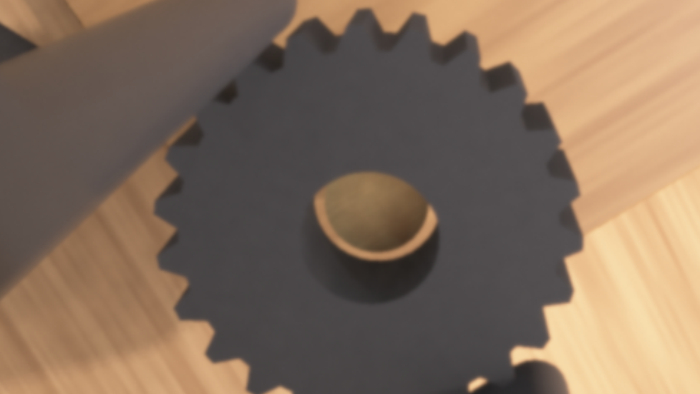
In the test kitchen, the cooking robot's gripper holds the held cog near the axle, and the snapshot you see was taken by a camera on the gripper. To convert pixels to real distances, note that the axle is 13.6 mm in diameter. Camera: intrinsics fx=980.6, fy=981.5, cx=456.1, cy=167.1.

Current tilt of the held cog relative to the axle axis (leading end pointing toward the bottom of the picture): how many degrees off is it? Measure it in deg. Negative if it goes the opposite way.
-4
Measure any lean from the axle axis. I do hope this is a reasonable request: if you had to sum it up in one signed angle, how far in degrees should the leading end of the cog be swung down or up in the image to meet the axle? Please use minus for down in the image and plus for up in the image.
-4°
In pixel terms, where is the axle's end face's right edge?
x=429, y=202
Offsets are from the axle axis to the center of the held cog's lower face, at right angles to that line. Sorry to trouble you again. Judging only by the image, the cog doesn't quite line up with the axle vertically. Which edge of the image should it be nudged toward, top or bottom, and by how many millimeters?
Bottom, 0.7 mm
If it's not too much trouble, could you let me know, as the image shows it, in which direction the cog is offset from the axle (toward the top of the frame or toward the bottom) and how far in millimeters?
Toward the top of the frame, 0.7 mm
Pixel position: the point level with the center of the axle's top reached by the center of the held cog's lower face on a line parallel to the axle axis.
x=378, y=197
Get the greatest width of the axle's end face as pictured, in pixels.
105 px
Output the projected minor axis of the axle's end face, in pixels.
101 px
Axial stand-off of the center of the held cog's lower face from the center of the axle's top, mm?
Can't tell exactly from nearly end-on: about 0 to 9 mm. A side view would help.
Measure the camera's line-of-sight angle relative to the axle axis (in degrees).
15 degrees
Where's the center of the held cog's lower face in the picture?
x=377, y=201
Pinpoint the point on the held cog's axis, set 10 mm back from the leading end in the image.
x=372, y=227
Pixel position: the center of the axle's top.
x=376, y=202
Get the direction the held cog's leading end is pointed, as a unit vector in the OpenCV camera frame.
[-0.01, -0.28, 0.96]
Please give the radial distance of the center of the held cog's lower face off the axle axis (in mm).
0.8 mm
